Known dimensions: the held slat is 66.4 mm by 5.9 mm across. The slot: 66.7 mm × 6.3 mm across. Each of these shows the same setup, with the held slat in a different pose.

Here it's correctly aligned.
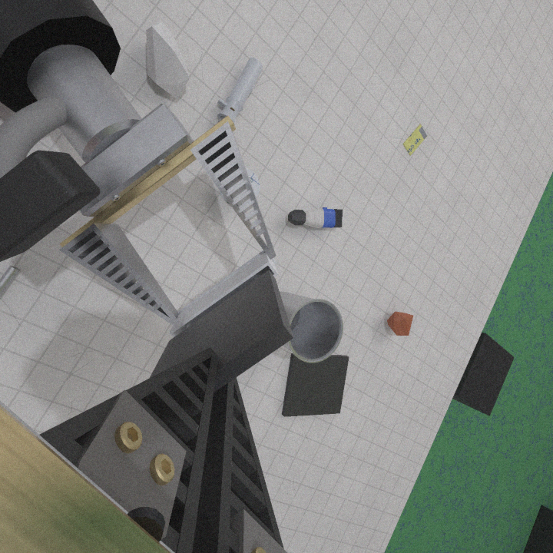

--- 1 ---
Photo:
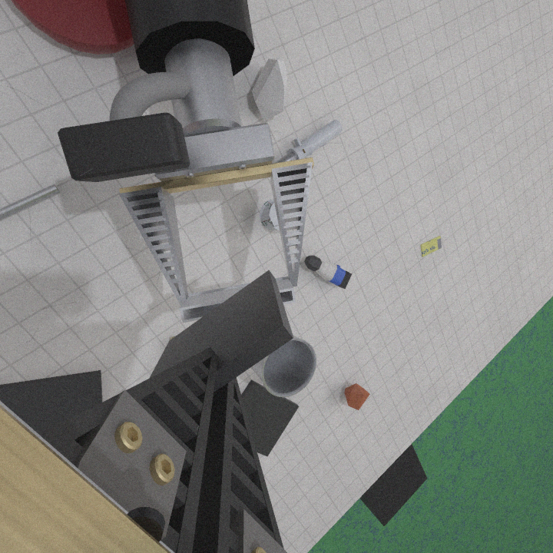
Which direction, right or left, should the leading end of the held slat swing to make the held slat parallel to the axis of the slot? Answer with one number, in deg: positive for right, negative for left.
1
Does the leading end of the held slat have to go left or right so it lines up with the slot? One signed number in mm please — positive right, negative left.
7.8
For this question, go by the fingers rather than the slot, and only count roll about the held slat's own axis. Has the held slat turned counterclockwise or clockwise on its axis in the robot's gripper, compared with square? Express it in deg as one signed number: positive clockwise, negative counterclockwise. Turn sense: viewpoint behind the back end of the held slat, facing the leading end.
0
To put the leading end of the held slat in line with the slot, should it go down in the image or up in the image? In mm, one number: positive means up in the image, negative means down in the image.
-3.6
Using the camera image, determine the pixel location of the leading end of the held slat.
(221, 309)
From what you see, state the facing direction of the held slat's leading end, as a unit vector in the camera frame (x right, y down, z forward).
[-0.08, -0.25, 0.97]

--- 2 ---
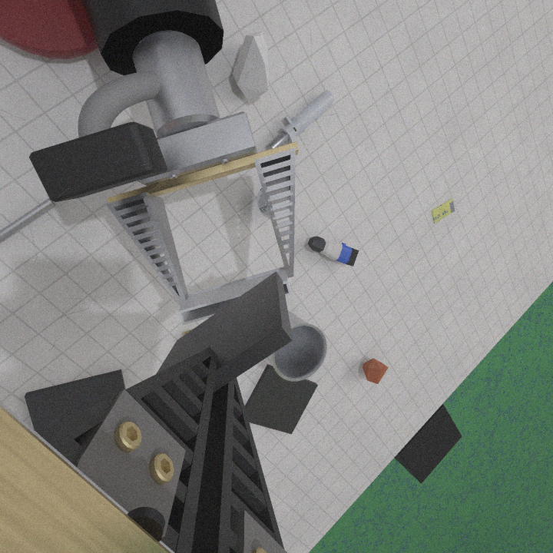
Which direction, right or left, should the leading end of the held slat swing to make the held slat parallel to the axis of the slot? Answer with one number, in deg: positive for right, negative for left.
0
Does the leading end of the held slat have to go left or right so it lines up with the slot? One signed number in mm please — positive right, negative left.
1.9
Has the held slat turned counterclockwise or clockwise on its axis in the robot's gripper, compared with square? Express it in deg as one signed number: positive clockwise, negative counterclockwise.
0
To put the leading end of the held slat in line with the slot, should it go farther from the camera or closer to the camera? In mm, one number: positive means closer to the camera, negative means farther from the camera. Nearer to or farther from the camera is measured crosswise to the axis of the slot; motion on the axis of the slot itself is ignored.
-3.3
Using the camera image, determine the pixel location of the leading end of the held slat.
(228, 310)
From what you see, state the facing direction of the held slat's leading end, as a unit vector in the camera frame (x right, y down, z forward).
[-0.03, -0.24, 0.97]

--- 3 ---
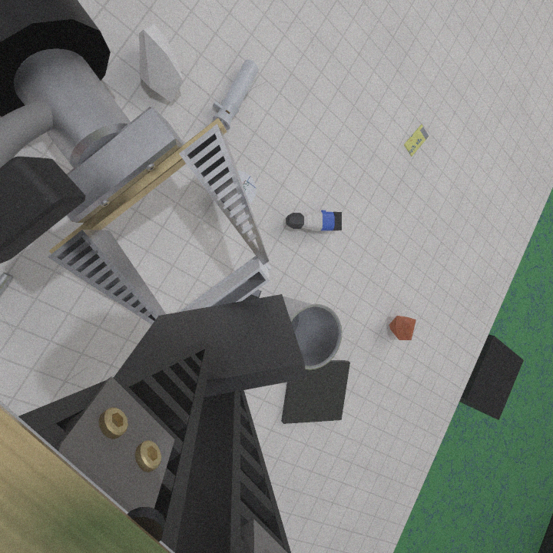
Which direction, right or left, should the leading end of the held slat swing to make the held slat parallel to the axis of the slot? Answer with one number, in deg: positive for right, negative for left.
1
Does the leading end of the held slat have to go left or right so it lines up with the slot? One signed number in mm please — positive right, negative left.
-4.0
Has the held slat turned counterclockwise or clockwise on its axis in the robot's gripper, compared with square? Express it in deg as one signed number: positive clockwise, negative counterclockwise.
26
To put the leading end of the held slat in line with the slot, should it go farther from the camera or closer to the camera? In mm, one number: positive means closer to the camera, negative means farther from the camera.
-3.6
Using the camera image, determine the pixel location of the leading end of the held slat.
(221, 309)
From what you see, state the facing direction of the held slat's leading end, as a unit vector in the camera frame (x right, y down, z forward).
[-0.08, -0.25, 0.97]

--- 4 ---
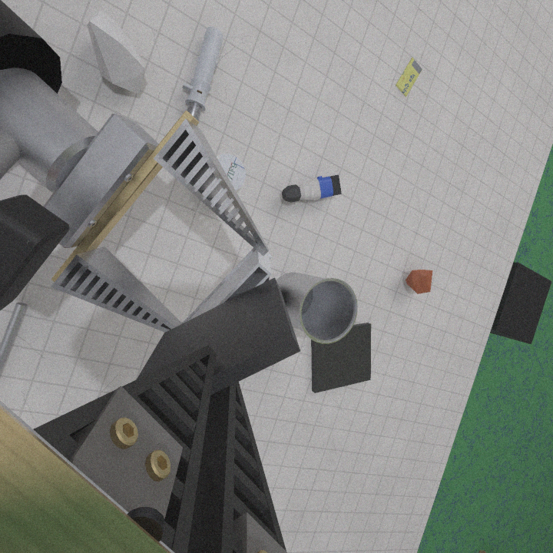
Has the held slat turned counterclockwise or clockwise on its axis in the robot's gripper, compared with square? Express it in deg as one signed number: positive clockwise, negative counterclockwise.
9
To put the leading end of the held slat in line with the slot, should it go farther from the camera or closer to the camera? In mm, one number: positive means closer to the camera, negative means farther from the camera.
-3.1
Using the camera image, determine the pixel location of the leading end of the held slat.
(221, 309)
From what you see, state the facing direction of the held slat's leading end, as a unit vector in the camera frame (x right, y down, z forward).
[-0.08, -0.25, 0.97]

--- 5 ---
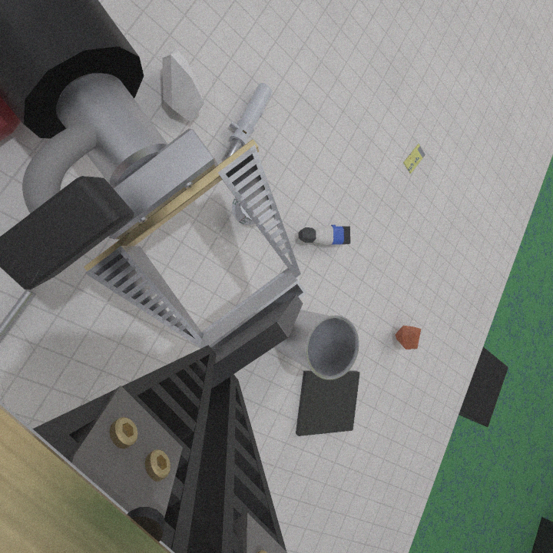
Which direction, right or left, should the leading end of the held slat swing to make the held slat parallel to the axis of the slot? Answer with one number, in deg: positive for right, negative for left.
-14
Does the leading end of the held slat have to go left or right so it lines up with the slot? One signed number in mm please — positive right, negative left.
2.4
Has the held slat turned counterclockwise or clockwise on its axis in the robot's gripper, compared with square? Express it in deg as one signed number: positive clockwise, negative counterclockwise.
-1
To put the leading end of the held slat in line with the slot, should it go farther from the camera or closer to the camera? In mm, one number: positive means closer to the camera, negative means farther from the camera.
2.4
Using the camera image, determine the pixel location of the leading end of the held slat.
(249, 333)
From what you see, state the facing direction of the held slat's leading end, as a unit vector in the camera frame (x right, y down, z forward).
[0.14, -0.06, 0.99]
